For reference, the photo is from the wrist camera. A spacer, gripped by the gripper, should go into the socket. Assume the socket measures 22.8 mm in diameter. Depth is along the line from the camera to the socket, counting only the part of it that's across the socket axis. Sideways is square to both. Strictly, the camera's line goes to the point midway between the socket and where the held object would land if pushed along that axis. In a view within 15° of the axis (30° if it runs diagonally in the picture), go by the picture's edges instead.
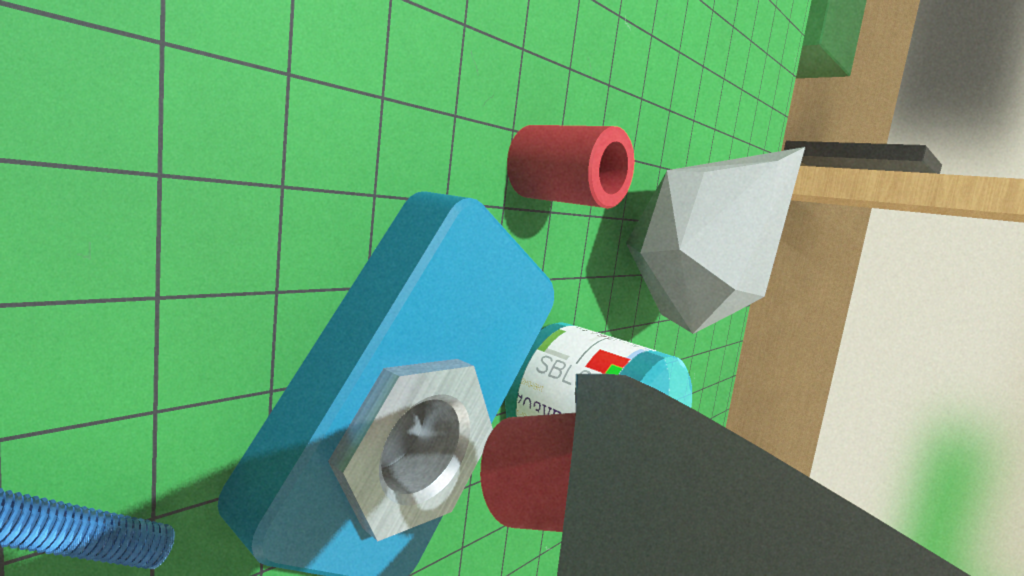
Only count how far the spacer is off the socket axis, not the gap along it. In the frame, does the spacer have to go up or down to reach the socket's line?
It has to go down in the frame.
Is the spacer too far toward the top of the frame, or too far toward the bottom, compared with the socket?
Too far toward the top
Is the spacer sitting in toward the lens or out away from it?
out
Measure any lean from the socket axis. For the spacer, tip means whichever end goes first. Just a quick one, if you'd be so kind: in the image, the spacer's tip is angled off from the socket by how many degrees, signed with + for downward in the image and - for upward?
+21°
